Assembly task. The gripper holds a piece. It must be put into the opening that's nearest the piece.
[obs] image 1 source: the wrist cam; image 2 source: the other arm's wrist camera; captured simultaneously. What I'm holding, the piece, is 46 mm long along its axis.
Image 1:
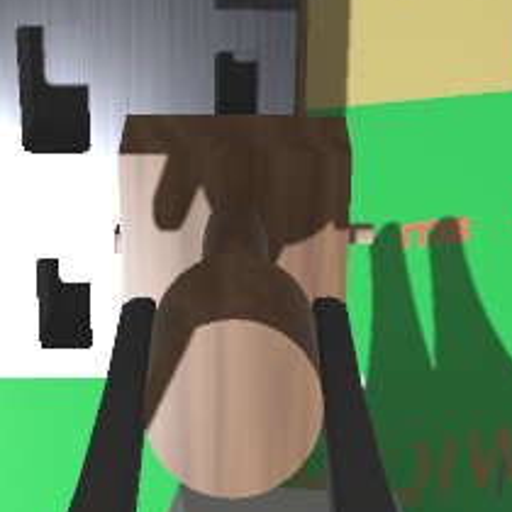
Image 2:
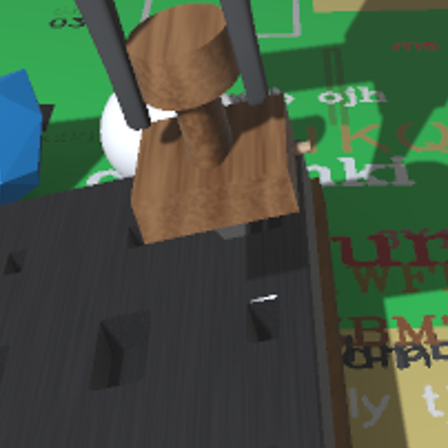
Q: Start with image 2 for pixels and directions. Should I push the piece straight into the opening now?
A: Yes. It's lined up and straight, so slide it straight in.
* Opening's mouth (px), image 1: (236, 91)
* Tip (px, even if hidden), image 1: (235, 173)
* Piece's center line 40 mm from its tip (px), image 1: (233, 368)
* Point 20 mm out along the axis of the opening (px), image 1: (235, 153)
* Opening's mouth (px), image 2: (263, 319)
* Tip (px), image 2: (234, 224)
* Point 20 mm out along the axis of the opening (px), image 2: (241, 246)
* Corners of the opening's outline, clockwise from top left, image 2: (247, 302), (278, 295), (280, 336), (247, 343)
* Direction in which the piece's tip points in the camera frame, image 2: [0.22, 0.85, 0.48]
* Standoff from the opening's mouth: 25.8 mm
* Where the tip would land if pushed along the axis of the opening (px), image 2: (263, 318)
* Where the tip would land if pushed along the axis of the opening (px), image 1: (236, 91)
